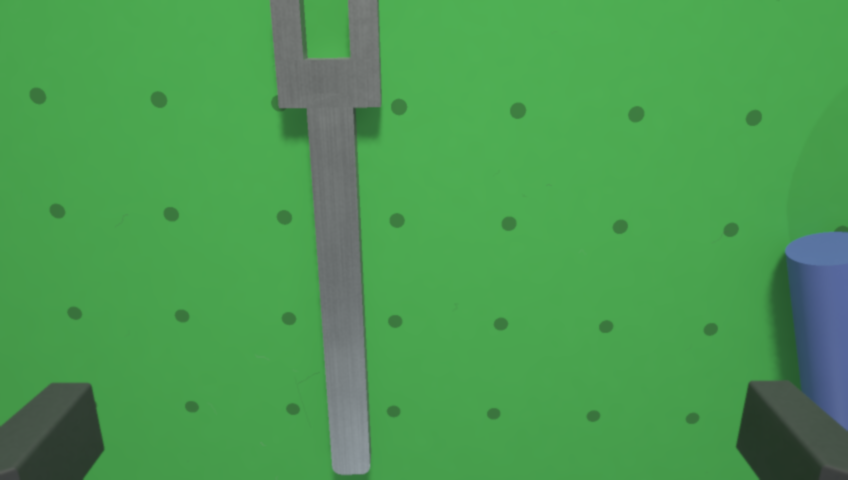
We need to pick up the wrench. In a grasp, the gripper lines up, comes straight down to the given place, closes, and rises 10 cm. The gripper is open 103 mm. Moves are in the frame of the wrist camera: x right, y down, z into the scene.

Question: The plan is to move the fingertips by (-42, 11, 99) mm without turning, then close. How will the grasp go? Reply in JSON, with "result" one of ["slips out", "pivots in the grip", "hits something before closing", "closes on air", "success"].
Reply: {"result": "closes on air"}

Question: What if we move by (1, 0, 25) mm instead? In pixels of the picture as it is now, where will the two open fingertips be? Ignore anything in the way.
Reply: (165, 382) and (682, 381)
